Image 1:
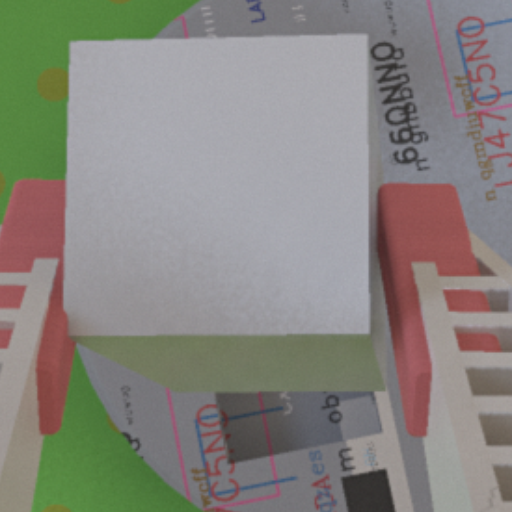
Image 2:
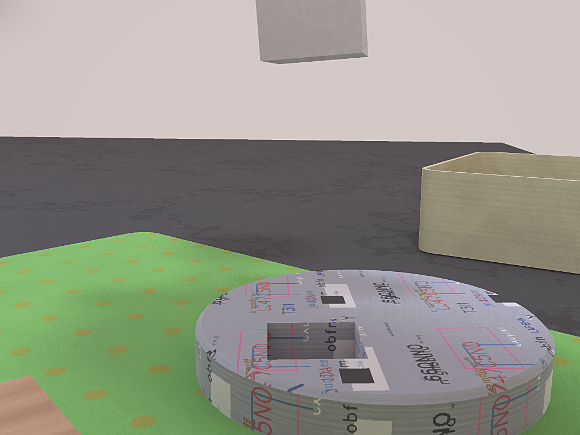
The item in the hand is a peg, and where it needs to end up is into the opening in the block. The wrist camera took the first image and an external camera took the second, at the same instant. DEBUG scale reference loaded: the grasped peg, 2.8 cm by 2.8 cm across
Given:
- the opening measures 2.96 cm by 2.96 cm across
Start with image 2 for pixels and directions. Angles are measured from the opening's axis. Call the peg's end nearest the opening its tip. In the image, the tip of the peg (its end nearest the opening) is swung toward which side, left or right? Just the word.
right

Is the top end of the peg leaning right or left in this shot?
Left.

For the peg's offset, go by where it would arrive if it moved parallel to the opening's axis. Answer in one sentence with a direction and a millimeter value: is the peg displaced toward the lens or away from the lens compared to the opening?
It is displaced 3 mm away from the lens.

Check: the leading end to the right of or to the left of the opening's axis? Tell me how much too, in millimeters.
0 mm

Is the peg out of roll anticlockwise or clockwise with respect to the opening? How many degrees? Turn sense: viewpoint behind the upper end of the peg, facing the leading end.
clockwise, 12°

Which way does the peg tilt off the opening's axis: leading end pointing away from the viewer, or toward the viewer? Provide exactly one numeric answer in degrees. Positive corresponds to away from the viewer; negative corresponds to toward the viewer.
0

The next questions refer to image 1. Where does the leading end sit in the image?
[280, 287]

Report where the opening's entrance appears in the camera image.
[289, 371]

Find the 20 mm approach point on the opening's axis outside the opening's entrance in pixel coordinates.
[288, 360]

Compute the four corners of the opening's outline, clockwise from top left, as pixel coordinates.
[197, 311], [350, 280], [383, 432], [227, 464]

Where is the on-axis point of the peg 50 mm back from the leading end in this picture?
[236, 217]

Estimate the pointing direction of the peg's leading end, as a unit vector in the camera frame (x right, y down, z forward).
[0.09, 0.16, 0.98]

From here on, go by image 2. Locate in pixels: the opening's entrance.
[314, 339]

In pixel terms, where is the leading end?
[317, 58]

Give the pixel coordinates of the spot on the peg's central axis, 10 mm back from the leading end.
[315, 23]

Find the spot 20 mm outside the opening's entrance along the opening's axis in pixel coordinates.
[315, 278]

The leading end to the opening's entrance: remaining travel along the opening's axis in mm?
86 mm

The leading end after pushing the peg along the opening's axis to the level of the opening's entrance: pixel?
[313, 336]

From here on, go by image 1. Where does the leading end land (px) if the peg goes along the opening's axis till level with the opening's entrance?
[286, 357]
